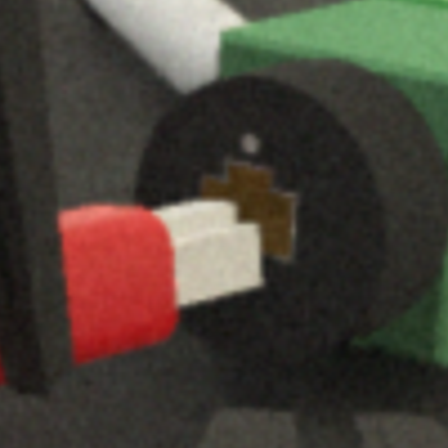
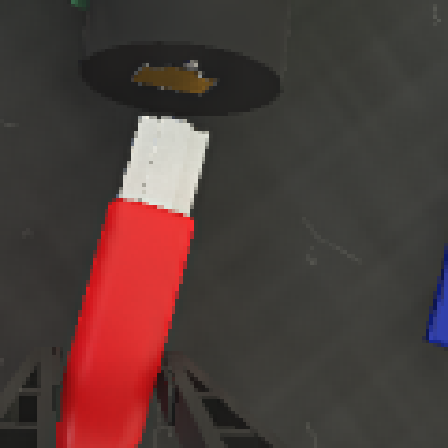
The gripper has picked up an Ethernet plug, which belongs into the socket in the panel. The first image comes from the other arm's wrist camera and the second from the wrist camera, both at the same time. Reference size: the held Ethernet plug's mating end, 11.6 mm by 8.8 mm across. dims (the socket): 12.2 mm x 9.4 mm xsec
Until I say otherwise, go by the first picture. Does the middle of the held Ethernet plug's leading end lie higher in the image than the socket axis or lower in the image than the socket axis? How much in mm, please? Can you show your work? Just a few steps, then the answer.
Tip at (221, 250), socket at (246, 217)
Gap along the axis ≈ 7.4 mm
Pushed straight in, it lands at (256, 238)
Its miss has a component of 23.1 px down in the image
Scale that way ≈ 8.84 px/mm
Offset = 23.1 / 8.84 = 2.6 mm
So: lower, 2.6 mm
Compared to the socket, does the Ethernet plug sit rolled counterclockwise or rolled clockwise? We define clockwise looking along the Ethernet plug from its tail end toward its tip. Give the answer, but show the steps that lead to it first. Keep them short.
Across its tip, its midline runs from (218, 211) to (223, 289)
Matched to the socket, that would run from (223, 212) to (218, 288)
So it's rolled about 10° counterclockwise
So: counterclockwise
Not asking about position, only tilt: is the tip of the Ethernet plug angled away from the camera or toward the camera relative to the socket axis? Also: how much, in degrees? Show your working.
Tip at (221, 250)
20 mm back along its center line: (97, 280)
If it were straight, that would be at (117, 287)
The difference has a component of 18.6 px away from the camera
At about 7.6 px/mm, that's 18.6 / 7.6 = 2.4 mm
Its tail end leans asin(2.4 / 20) = 7° that way, so its tip points toward the camera
So: toward, 7°
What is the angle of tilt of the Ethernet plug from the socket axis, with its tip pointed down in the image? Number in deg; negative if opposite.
4
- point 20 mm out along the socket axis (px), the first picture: (147, 251)
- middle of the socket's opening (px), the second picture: (173, 80)
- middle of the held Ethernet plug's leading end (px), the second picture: (172, 129)
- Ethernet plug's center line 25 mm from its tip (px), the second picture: (135, 272)
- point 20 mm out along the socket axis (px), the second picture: (159, 200)
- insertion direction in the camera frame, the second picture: [0.12, -0.99, 0.06]
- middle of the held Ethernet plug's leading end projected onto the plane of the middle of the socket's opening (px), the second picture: (177, 86)
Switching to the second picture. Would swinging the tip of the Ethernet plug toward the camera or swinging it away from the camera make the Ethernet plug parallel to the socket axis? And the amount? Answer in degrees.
toward, 2°
